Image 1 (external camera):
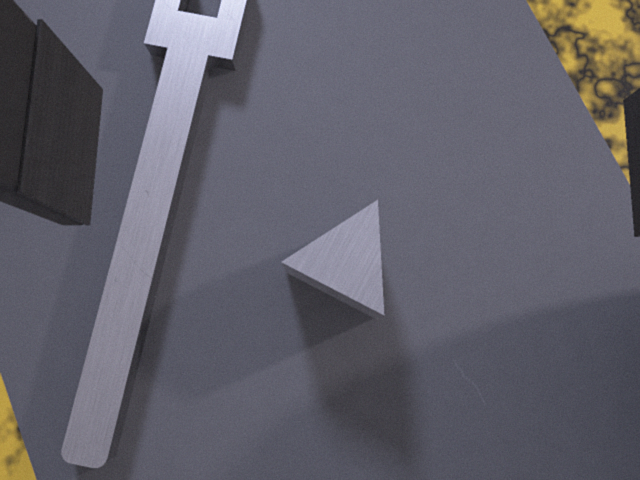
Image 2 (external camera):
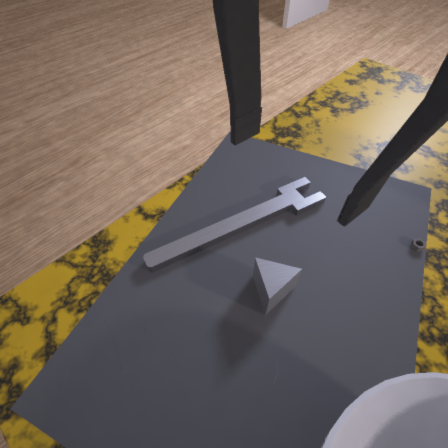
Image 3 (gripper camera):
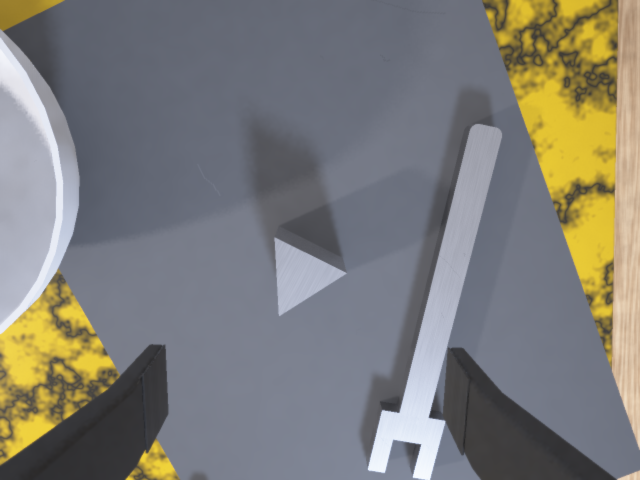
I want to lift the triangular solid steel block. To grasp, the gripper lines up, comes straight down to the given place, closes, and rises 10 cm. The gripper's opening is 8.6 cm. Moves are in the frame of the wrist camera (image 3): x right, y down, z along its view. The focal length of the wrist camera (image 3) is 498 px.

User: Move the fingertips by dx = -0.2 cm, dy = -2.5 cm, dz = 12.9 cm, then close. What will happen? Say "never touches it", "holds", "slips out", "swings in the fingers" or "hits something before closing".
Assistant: holds
